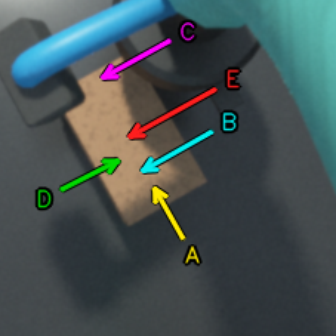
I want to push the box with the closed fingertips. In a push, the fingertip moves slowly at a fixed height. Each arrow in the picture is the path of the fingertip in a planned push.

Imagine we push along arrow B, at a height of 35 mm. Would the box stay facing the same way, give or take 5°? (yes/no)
no

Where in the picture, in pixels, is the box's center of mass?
(127, 139)

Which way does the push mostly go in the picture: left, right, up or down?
left

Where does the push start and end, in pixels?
From (211, 132) to (143, 170)
